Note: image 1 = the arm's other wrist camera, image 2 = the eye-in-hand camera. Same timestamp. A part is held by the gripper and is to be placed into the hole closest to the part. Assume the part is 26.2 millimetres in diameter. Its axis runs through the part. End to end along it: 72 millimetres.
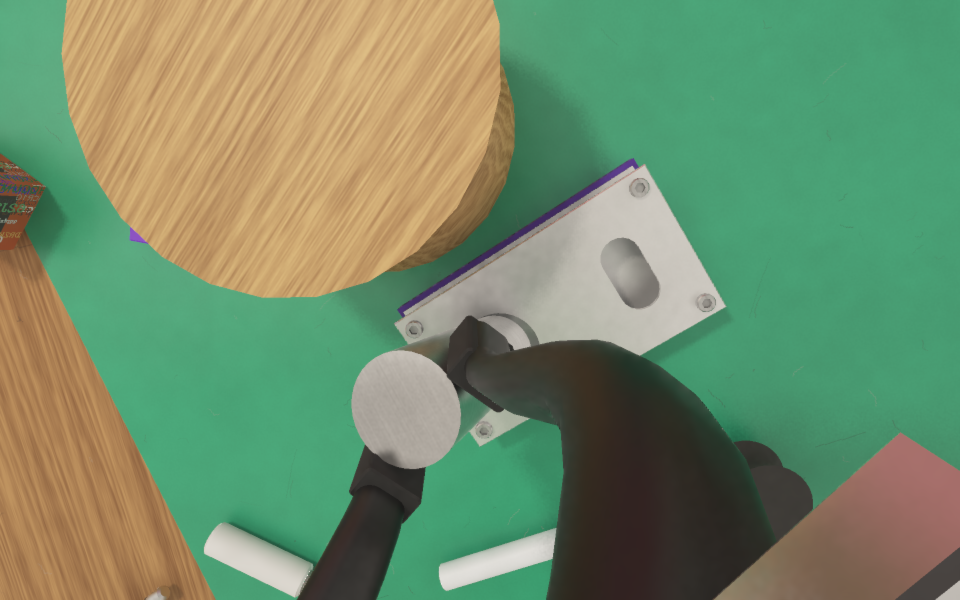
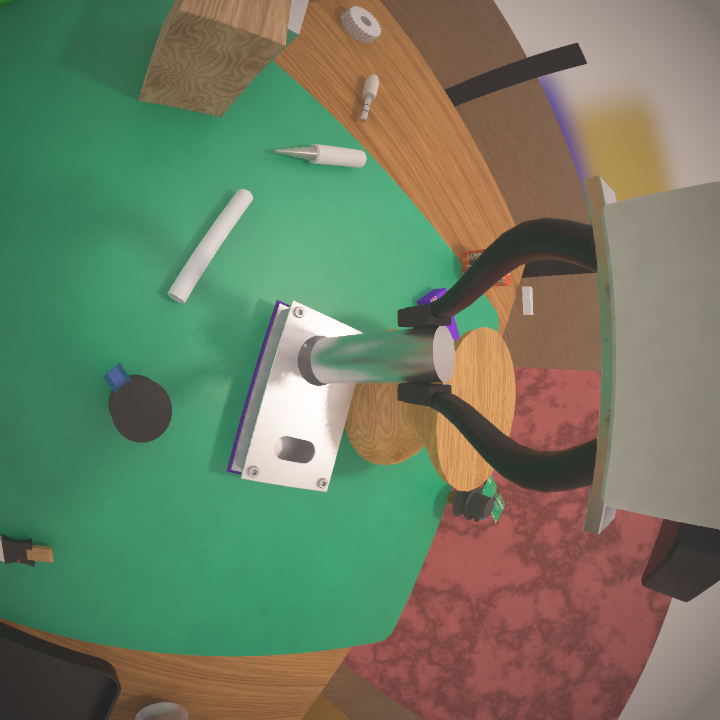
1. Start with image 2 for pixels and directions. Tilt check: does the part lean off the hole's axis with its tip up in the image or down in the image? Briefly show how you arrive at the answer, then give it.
Tip at (326, 360)
50 mm back along its center line: (403, 356)
If it were straight, that would be at (385, 362)
The difference has a component of 6.4 px up in the image
At about 2.12 px/mm, that's 6.4 / 2.12 = 3.0 mm
Its back end leans asin(3.0 / 50) = 3° that way, so its tip points down in the image
So: Down

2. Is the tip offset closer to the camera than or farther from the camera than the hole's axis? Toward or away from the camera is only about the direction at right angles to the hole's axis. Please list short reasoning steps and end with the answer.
Image 2: tip at (326, 360), hole at (320, 360)
Image 1: tip at (495, 352), hole at (499, 352)
Let g be the gap along the axis, d the offset away from image 2's camera, and s the offset downward in image 2
s ≈ -0.1 mm
In image 2 it looks 3.7 mm out along the axis: 0.52 g + 0.86 d = 3.7
In image 1 it looks 0.1 mm out along the axis: 0.32 g - 0.58 d - 0.75 s = 0.1
Solving: g = 3.8 mm, d = 2.0 mm
So: Farther

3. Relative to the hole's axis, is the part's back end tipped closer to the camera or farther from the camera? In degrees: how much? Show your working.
If it were straight, the part would be seen about 32° from end-on
It's seen about 48° from end-on
Its back end leans 48 - 32 = 16° farther from the camera, so its tip points closer to the camera
So: 16° farther
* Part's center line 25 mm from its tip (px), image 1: (472, 367)
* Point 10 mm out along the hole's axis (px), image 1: (499, 362)
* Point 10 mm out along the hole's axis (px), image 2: (329, 360)
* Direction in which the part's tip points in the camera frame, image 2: [-0.79, 0.05, 0.61]
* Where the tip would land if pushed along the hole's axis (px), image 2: (323, 360)
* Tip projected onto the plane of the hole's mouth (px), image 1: (495, 349)
